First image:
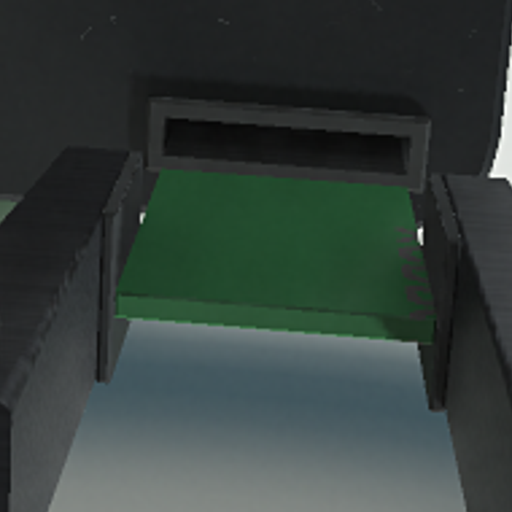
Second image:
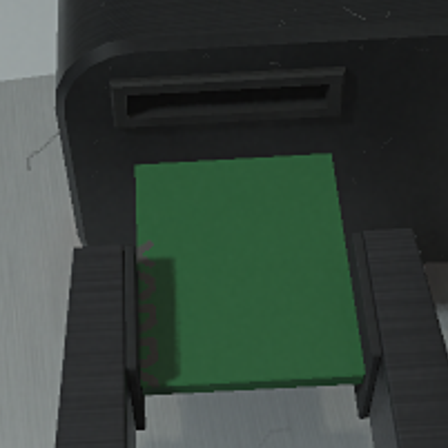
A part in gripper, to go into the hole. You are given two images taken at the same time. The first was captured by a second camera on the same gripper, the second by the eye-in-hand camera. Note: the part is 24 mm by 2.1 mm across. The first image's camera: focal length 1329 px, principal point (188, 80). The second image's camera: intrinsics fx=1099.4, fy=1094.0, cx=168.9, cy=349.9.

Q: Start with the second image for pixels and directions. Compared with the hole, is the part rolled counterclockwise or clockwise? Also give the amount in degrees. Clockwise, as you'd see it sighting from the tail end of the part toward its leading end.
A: counterclockwise, 0.4 degrees
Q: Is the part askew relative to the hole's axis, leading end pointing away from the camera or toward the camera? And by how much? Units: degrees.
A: 0.0 degrees
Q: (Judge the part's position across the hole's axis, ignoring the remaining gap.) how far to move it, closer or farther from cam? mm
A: farther, 1 mm
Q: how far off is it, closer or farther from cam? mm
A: closer, 1 mm
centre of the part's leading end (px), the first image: (282, 187)
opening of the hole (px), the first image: (285, 146)
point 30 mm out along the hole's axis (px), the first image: (278, 244)
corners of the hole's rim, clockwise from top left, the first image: (164, 117), (411, 136), (407, 175), (162, 155)
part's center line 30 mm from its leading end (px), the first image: (274, 308)
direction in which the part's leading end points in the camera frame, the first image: [0.09, -0.23, 0.97]
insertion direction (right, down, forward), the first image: [0.09, -0.23, 0.97]
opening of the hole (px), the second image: (227, 102)
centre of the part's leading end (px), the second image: (232, 163)
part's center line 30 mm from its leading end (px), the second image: (251, 370)
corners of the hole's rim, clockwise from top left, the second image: (125, 95), (329, 84), (327, 108), (127, 119)
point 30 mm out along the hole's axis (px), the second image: (243, 289)
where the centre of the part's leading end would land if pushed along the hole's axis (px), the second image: (227, 97)
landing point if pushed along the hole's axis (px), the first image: (285, 154)
